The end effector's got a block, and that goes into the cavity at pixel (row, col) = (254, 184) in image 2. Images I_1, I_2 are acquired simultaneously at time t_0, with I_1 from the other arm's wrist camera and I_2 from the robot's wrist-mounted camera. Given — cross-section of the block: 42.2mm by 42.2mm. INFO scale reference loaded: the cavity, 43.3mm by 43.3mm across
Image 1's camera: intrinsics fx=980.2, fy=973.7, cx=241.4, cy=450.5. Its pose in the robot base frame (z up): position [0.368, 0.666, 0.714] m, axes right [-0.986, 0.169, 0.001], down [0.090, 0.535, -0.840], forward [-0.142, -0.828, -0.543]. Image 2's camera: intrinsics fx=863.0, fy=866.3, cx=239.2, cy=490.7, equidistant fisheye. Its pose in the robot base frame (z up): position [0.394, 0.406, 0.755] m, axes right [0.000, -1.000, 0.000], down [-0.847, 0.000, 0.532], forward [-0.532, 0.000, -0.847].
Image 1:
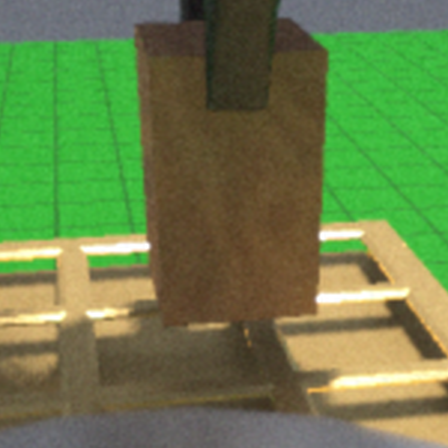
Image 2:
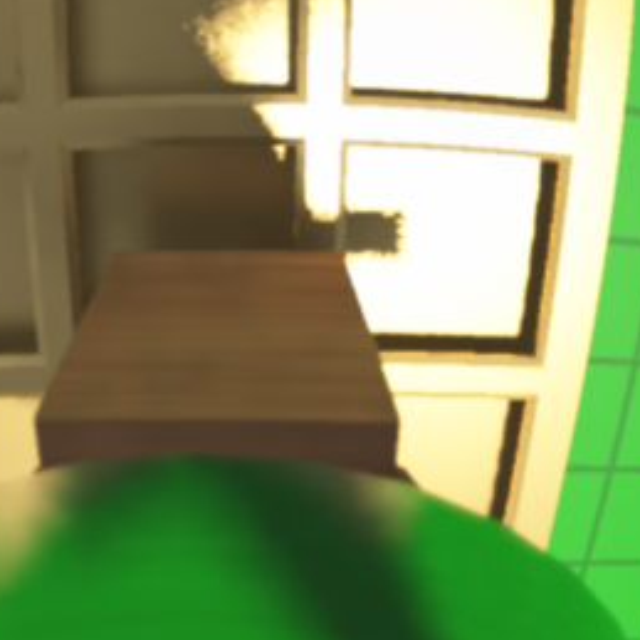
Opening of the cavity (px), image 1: (173, 340)
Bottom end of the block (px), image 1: (228, 289)
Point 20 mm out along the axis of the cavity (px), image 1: (170, 274)
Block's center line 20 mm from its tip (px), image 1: (227, 223)
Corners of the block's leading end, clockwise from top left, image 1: (148, 266), (285, 257), (317, 315), (162, 327)
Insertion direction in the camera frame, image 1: [0.00, 0.84, 0.54]
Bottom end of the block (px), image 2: (229, 355)
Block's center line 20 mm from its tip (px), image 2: (227, 399)
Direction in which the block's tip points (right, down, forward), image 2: [0.01, -0.53, 0.85]
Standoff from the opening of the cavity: 10.5 mm
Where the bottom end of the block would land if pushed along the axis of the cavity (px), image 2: (230, 335)
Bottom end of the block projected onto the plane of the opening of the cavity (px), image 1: (228, 323)

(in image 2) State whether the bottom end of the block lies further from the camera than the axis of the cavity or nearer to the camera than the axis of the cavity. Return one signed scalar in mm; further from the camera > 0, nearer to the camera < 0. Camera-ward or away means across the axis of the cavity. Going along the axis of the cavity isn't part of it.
16.2

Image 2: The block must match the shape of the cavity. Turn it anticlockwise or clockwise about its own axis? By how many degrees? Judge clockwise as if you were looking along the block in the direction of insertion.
0.0°

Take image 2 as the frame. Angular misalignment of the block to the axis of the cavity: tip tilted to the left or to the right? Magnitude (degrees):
Right, 0.7°

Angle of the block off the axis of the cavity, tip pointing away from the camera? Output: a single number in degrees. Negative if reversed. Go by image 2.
0.4

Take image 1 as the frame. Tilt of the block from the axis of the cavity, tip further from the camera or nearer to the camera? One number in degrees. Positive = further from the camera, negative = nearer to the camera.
0.7

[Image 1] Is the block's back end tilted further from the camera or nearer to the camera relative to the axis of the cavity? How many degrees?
Nearer, 0.7°
